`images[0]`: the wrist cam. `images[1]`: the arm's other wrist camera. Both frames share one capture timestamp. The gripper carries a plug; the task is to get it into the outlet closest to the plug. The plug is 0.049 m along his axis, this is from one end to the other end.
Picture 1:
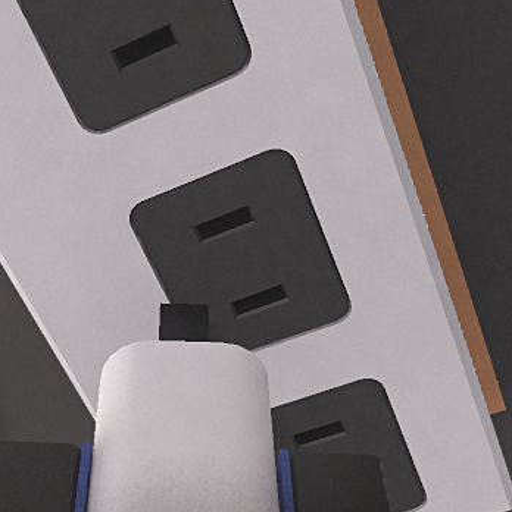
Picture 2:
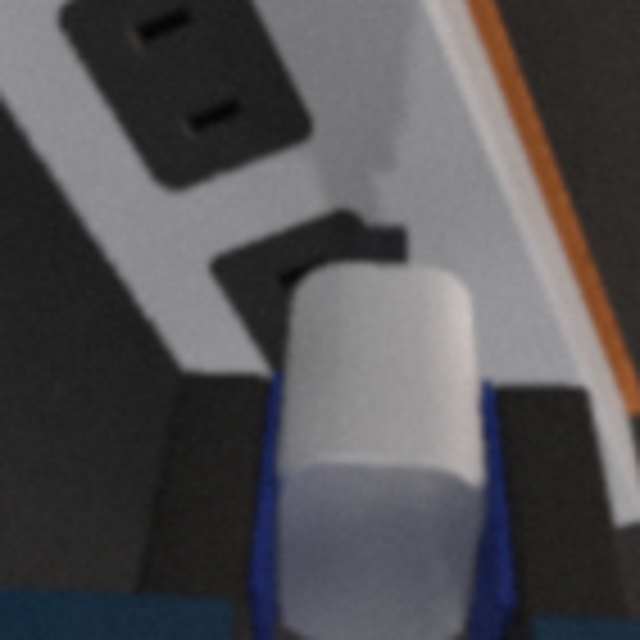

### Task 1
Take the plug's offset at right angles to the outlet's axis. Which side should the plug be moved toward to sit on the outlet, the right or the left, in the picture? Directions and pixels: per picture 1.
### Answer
right
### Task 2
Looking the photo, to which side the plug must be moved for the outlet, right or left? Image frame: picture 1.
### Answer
Right
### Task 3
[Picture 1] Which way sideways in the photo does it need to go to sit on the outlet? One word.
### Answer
right
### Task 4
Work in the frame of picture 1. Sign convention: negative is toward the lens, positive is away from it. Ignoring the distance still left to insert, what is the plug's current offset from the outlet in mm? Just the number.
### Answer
9.5
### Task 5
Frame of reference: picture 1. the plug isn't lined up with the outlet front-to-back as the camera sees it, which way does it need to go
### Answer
forward, toward the camera
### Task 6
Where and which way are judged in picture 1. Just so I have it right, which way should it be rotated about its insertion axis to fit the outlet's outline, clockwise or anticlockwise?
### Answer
Anticlockwise
